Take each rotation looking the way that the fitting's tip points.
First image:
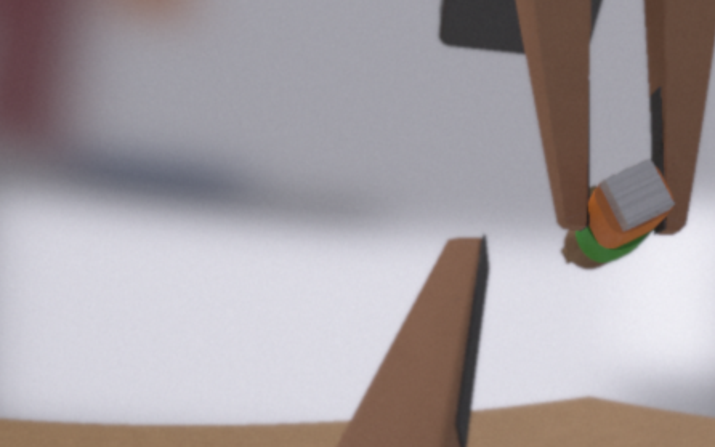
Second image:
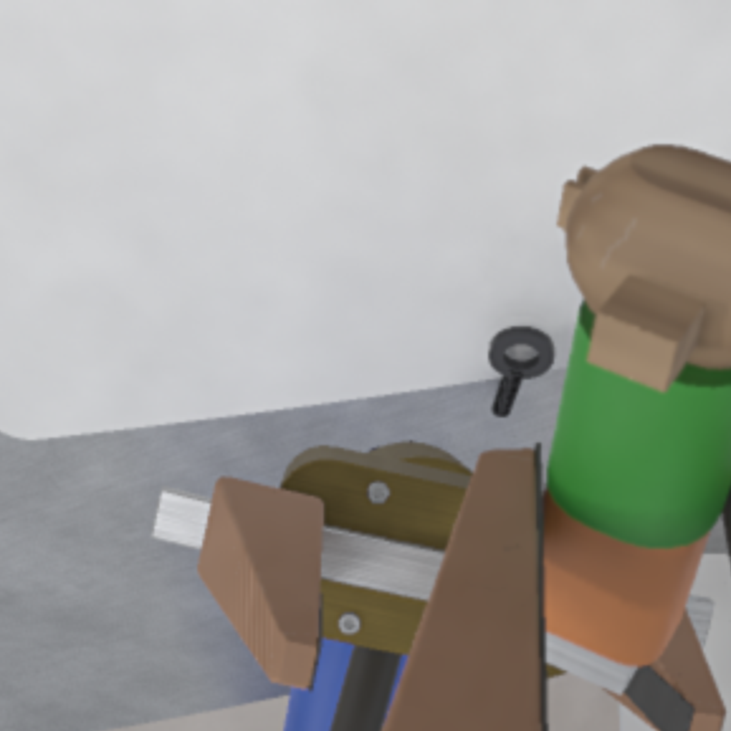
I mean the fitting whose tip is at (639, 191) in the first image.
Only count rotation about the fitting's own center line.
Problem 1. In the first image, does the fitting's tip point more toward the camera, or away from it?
toward
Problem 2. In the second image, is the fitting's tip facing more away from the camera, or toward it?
away
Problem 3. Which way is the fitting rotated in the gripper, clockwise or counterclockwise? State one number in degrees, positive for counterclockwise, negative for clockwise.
-27
